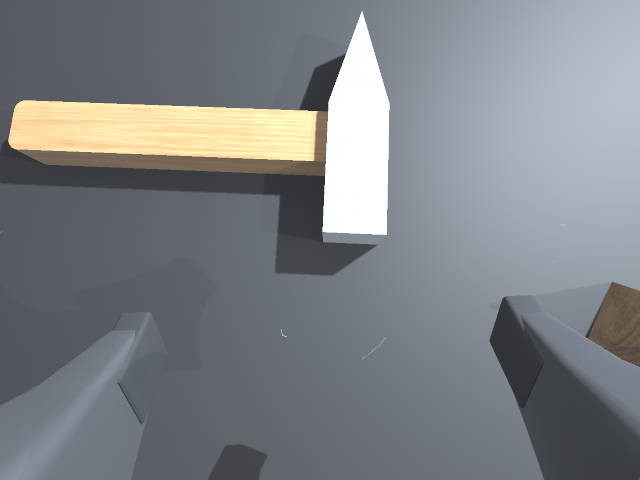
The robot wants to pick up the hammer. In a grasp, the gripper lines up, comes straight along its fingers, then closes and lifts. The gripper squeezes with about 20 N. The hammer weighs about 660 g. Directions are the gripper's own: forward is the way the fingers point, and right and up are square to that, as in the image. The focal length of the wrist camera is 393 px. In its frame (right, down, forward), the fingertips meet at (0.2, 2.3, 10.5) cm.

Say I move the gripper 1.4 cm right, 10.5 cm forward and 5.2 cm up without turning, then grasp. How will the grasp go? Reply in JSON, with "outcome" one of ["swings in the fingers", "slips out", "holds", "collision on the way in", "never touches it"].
{"outcome": "never touches it"}

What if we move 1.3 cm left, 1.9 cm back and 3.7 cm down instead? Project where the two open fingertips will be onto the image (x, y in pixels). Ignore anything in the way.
(133, 474) and (446, 462)

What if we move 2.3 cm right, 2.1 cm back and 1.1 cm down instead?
(240, 428) and (614, 413)

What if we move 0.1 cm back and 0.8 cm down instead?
(167, 356) and (490, 342)

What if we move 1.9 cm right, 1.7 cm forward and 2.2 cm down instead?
(251, 335) and (517, 323)
